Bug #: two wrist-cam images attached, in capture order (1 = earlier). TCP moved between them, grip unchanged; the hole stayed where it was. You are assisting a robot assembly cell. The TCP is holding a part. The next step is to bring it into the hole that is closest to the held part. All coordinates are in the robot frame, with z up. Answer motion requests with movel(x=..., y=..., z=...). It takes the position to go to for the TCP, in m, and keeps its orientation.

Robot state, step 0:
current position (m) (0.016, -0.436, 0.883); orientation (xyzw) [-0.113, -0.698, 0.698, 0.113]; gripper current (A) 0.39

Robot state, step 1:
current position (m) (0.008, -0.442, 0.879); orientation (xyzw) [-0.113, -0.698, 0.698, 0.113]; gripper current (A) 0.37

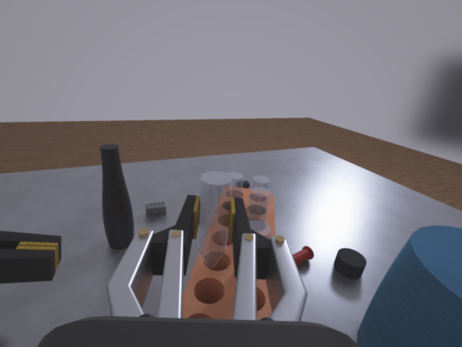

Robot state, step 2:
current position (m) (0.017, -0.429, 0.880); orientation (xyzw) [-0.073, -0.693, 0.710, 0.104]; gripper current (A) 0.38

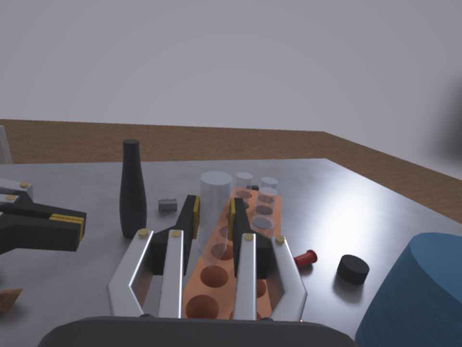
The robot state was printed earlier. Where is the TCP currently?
(0.017, -0.429, 0.880)
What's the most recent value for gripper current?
0.38 A
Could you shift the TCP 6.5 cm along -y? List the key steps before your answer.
Now at (0.017, -0.429, 0.880)
Move by (0.000, -0.065, 0.000)
x: 0.017 + 0.000 = 0.017
y: -0.429 - 0.065 = -0.494
z: 0.880 + 0.000 = 0.880
Final answer: movel(x=0.017, y=-0.494, z=0.880)
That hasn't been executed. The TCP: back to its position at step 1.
movel(x=0.008, y=-0.442, z=0.879)
